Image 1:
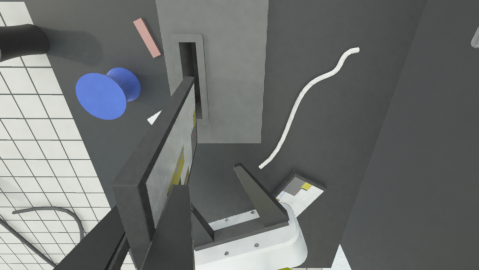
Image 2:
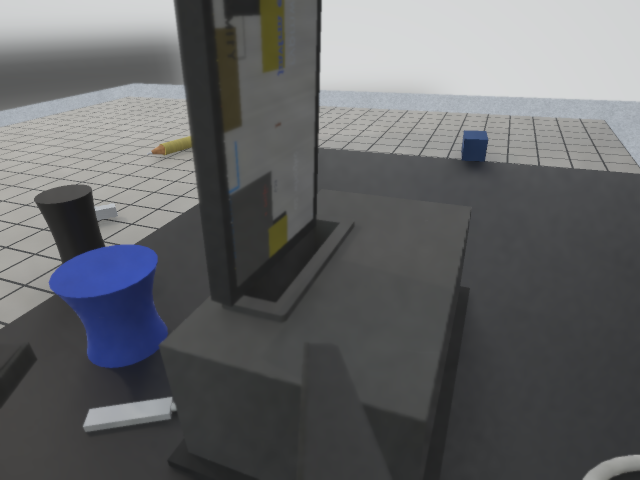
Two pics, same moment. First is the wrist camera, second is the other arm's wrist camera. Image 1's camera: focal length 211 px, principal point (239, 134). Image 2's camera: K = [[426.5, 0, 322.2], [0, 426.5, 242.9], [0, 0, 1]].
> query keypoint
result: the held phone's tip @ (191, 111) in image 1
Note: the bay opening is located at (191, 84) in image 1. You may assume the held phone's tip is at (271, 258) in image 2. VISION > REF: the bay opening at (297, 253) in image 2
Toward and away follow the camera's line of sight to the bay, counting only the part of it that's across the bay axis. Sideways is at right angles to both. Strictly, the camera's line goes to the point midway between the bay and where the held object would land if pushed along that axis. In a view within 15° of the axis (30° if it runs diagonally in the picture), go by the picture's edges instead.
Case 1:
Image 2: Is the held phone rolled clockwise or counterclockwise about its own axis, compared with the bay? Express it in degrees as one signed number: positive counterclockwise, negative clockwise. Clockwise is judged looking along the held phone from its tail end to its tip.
-3.1

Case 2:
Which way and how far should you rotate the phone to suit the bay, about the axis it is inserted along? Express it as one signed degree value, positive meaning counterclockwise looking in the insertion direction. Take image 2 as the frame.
+3.1°

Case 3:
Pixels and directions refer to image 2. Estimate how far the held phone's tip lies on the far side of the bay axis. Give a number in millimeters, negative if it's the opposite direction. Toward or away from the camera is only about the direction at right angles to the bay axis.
-18

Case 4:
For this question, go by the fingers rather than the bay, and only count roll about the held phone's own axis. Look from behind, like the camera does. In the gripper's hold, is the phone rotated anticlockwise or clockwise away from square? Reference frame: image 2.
It's rotated clockwise by 3.1 degrees.

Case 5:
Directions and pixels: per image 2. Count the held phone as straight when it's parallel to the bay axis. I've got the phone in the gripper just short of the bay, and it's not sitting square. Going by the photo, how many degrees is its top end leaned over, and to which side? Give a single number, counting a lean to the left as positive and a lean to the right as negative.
-3.1°

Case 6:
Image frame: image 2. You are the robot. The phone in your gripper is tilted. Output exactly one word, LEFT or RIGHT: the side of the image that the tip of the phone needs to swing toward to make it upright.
RIGHT

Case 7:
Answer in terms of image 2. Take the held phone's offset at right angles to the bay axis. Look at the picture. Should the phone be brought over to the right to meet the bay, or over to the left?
right

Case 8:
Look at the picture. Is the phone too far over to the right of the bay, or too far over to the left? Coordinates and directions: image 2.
left

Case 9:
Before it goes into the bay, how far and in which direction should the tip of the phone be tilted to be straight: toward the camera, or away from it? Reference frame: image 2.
1.6° toward the camera

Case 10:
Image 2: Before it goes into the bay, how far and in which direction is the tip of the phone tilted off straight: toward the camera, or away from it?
1.6° away from the camera
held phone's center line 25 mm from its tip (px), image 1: (187, 124)
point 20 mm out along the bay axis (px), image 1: (186, 91)
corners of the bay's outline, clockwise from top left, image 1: (178, 42), (195, 42), (202, 119), (188, 119)
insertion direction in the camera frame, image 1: [0.00, -0.48, 0.88]
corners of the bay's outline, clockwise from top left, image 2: (313, 218), (340, 222), (276, 302), (242, 295)
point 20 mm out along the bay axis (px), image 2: (294, 207)
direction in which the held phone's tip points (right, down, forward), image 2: [-0.03, 0.87, 0.50]
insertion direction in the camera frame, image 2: [0.03, 0.88, 0.48]
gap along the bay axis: 9 mm
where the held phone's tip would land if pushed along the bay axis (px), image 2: (273, 281)
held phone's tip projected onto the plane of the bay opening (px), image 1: (193, 107)

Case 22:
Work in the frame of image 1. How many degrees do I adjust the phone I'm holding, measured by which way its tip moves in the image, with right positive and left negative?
2.9°

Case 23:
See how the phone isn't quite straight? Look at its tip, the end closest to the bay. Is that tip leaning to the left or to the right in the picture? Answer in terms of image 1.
Left
